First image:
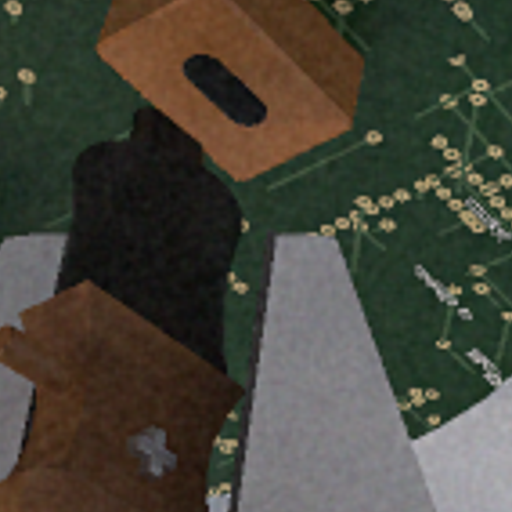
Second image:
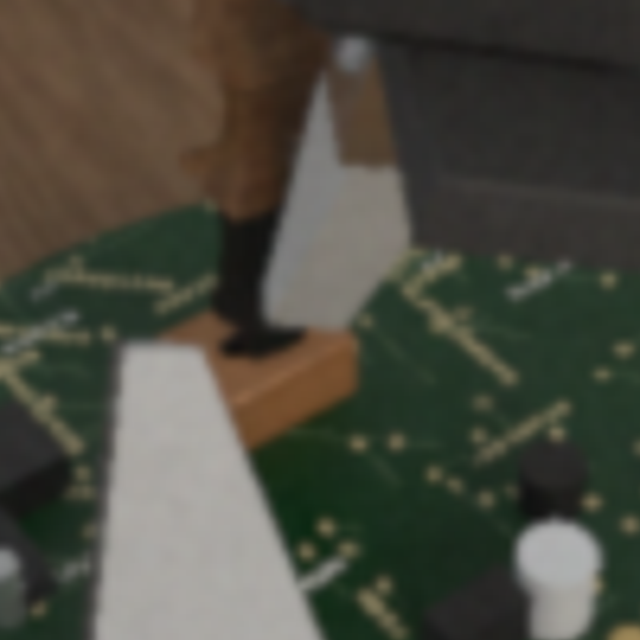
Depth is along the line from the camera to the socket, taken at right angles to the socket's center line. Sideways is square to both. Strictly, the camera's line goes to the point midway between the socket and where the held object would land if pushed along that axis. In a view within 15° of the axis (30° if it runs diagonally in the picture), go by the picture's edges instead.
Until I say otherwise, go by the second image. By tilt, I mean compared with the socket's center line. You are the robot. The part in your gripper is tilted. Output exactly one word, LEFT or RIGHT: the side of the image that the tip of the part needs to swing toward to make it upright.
RIGHT
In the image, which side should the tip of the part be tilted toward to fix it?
Right
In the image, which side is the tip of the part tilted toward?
Left
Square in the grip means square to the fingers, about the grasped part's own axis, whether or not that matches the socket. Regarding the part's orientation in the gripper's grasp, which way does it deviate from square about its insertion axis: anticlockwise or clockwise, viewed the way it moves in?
Anticlockwise
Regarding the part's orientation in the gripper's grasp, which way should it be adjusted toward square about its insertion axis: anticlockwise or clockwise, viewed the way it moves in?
Clockwise
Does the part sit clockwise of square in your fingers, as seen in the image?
No
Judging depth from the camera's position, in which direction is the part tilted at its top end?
Away from the camera's position
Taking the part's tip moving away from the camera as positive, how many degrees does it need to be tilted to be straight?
4.8°
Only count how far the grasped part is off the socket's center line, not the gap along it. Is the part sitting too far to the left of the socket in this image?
No
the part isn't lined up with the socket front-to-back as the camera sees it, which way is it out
forward, toward the camera
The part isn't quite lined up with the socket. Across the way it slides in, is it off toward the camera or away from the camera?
toward
